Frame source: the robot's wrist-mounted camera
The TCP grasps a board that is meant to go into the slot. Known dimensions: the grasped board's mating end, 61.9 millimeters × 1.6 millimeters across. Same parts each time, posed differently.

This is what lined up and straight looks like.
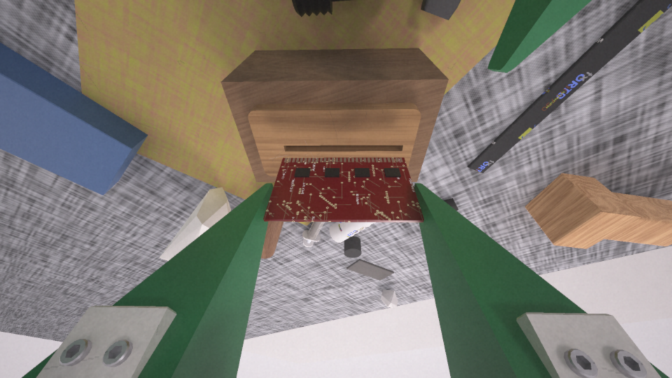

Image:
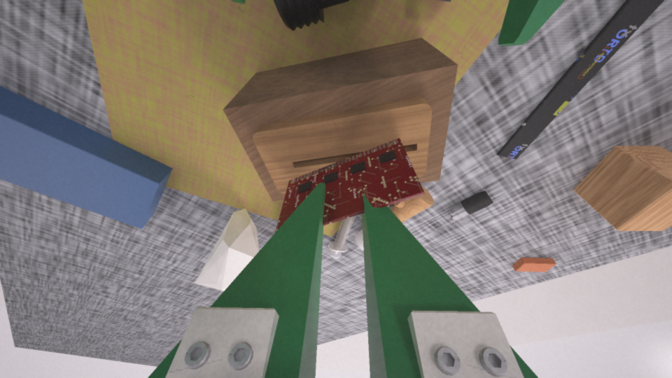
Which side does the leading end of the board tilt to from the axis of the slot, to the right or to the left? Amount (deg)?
1° left

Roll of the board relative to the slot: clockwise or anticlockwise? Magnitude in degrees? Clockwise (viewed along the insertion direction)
14° anticlockwise
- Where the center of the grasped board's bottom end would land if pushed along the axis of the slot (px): (341, 160)
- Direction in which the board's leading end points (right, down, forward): [0.00, -0.64, 0.77]
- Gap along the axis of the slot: 1.3 mm

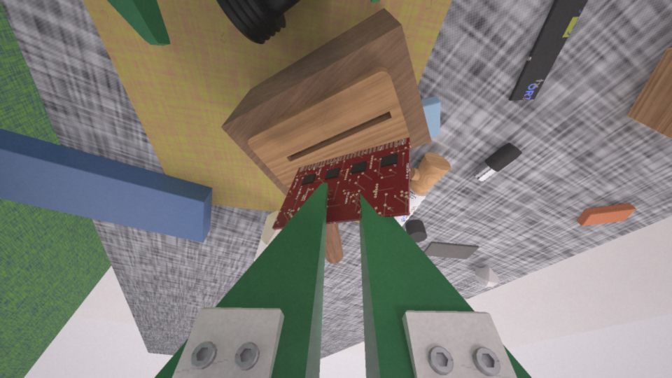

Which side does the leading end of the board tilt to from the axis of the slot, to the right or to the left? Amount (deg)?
11° right

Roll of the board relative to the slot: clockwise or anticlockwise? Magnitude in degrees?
1° anticlockwise
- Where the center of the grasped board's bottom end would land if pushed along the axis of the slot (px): (347, 137)
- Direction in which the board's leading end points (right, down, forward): [0.21, -0.76, 0.62]
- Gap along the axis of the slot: 16.5 mm

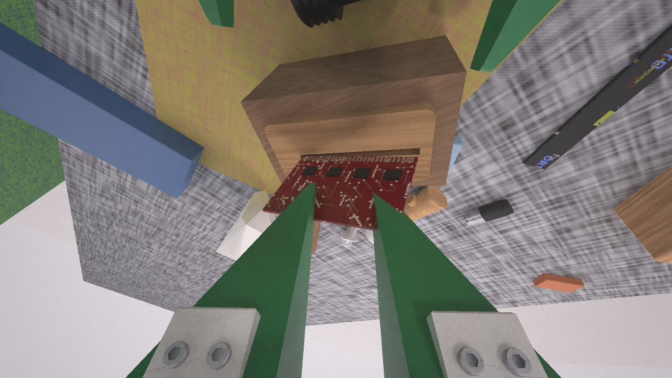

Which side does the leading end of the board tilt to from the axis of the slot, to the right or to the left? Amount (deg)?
12° right

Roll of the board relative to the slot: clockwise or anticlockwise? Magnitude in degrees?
6° anticlockwise
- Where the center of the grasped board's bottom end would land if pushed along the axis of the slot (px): (355, 149)
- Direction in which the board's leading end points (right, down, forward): [0.38, -0.71, 0.59]
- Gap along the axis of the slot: 6.9 mm

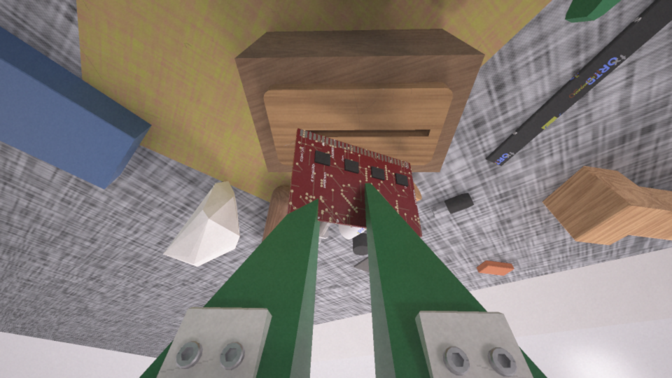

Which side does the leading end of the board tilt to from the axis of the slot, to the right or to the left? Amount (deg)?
2° right

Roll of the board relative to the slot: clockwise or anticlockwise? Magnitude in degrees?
26° clockwise
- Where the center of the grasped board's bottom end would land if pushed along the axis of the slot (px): (358, 139)
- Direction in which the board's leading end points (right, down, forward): [0.01, -0.89, 0.46]
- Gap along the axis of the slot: 7.8 mm

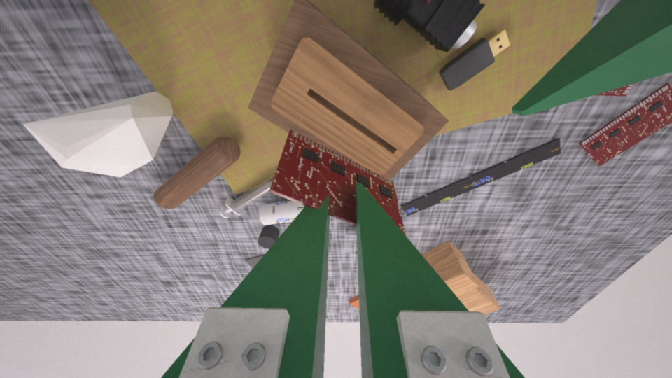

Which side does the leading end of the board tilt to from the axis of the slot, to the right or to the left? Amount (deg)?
1° right

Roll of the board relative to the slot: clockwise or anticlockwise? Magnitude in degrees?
3° anticlockwise
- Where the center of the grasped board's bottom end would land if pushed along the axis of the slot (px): (345, 135)
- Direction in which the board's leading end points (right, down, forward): [0.02, -0.70, 0.71]
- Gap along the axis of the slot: 29.2 mm

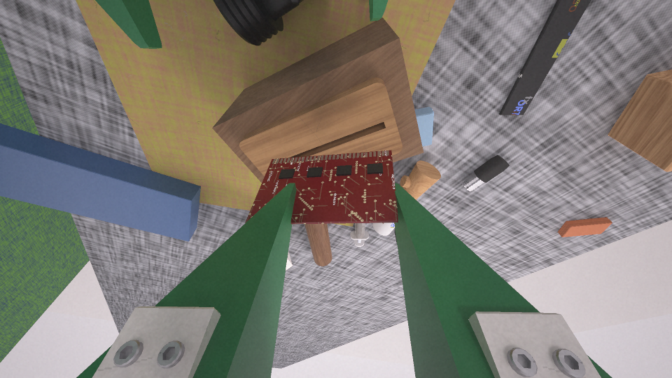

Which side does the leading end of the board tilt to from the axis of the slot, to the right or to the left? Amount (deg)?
4° right

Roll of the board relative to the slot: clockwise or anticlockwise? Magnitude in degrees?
14° clockwise
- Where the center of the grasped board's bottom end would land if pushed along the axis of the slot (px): (330, 141)
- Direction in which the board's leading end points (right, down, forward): [0.09, -0.76, 0.65]
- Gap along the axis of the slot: 13.0 mm

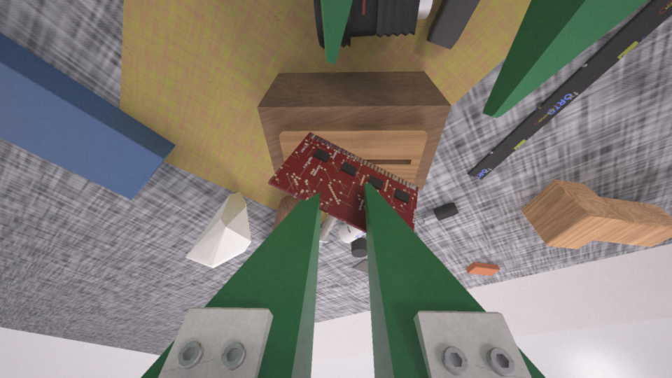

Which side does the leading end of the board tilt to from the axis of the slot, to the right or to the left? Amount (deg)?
17° right

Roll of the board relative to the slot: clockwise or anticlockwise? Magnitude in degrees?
21° clockwise
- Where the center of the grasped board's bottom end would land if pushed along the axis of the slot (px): (361, 139)
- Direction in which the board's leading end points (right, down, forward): [0.32, -0.65, 0.69]
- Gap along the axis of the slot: 20.3 mm
